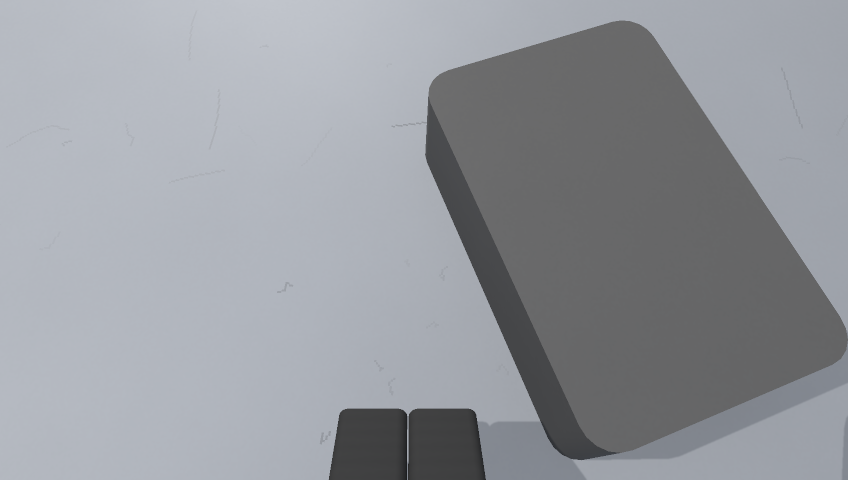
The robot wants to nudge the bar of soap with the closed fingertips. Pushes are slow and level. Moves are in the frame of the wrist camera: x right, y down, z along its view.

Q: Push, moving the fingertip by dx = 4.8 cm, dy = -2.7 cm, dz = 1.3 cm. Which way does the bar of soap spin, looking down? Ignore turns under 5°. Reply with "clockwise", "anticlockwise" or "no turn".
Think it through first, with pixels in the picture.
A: The push goes from (407, 444) to (669, 273).
In the picture, it goes mostly right.
The center of mass is at (602, 228). Projected to the push's height, it's at (613, 213).
The push's line passes below the center of mass.
Pushing right, below the center of mass, turns it counterclockwise.
Answer: anticlockwise
